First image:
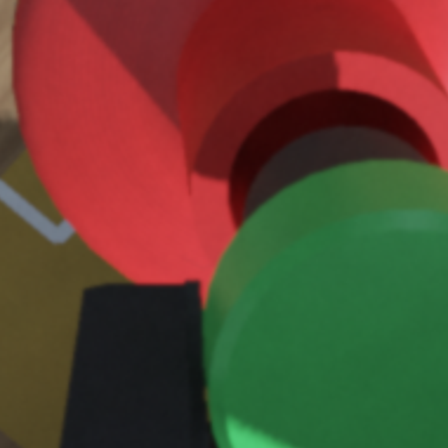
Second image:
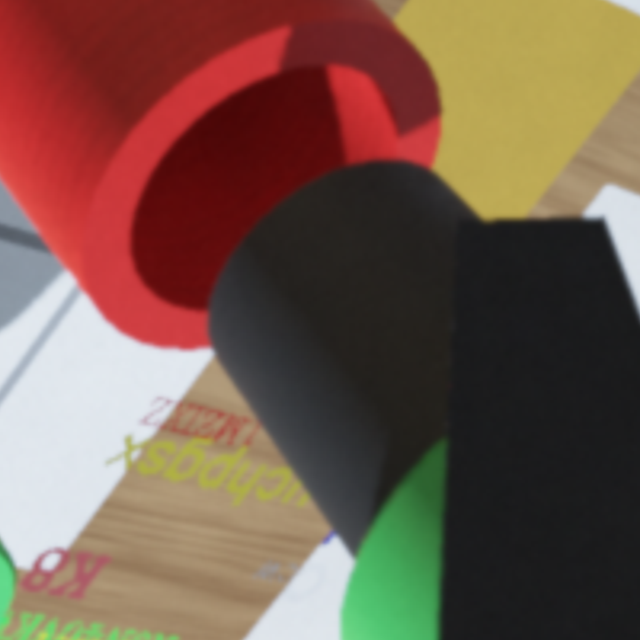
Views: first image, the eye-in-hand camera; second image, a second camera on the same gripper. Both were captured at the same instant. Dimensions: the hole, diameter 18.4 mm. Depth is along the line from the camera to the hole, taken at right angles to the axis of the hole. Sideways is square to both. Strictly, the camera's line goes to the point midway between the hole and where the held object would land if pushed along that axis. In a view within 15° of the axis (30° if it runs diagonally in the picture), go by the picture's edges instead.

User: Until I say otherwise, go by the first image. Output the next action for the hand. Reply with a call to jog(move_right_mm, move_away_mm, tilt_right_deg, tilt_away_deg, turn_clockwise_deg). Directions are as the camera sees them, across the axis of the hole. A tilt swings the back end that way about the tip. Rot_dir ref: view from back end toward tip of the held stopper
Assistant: jog(0.1, 0.0, 0, 0, 0)
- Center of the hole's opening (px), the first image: (335, 192)
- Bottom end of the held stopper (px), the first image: (345, 225)
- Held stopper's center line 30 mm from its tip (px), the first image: (394, 375)
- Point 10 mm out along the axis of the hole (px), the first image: (348, 233)
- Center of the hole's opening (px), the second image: (265, 191)
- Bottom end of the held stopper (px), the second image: (333, 274)
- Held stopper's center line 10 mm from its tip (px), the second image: (425, 386)
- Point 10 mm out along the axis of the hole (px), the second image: (352, 296)
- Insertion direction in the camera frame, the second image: [-0.46, -0.62, 0.63]
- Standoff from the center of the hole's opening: 8.0 mm
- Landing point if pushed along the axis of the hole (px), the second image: (265, 191)
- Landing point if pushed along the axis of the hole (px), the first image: (334, 193)
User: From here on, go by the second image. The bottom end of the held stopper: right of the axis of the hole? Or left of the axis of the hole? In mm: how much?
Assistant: 0.0 mm
